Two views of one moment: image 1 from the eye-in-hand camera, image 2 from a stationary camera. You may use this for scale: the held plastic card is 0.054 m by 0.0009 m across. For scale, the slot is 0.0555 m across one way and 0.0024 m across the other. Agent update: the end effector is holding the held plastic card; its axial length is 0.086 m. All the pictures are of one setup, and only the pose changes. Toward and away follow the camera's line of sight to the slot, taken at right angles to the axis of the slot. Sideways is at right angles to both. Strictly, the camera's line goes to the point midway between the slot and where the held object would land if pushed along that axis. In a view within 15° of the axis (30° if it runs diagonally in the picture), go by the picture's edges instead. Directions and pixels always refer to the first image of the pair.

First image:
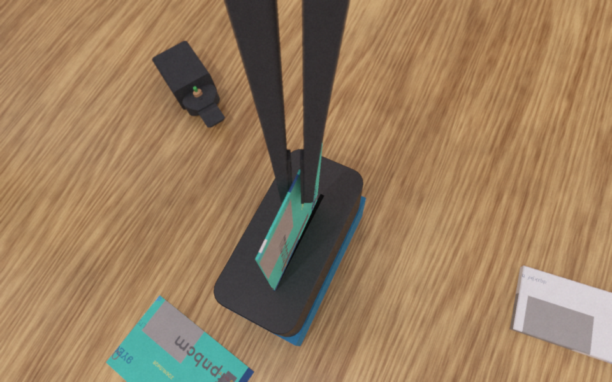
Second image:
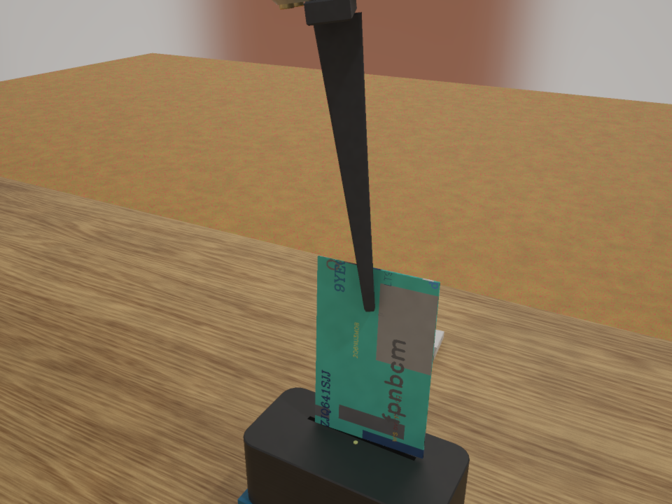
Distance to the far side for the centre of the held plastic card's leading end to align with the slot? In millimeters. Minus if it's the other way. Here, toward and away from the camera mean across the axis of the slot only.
3
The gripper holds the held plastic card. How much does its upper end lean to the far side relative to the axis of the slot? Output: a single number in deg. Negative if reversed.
-2.3
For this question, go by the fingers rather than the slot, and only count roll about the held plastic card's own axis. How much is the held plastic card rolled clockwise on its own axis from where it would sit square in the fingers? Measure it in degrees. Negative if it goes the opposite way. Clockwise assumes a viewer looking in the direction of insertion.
24.0

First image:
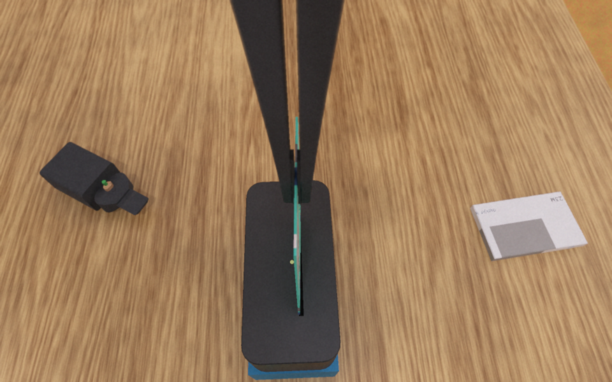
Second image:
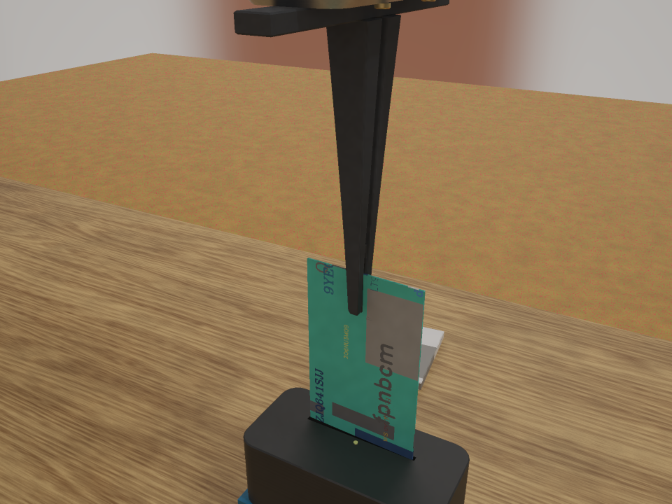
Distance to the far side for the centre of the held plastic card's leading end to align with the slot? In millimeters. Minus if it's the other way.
0
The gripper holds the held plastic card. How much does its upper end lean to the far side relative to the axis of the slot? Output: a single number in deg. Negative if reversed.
0.0
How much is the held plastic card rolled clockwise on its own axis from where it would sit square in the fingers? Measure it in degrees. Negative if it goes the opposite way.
0.0

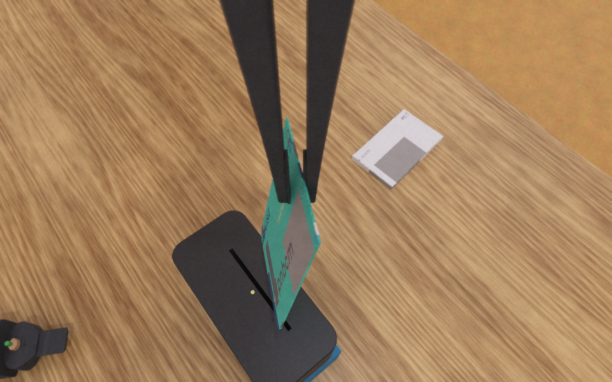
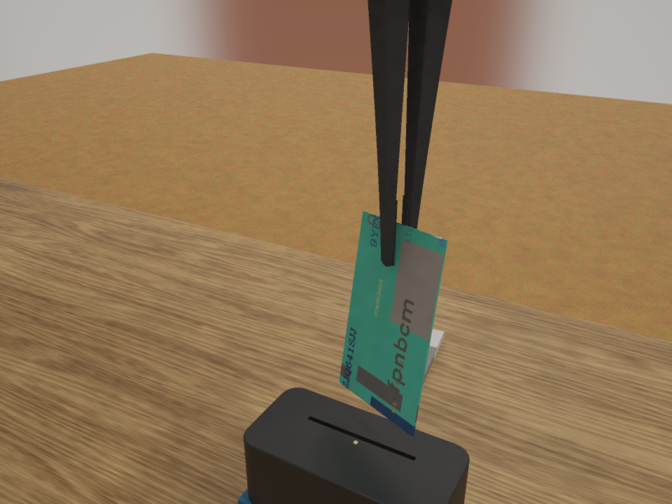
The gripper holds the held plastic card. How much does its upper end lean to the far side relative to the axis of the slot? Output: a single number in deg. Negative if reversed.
4.3
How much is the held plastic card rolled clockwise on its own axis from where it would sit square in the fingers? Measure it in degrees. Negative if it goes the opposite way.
-12.6
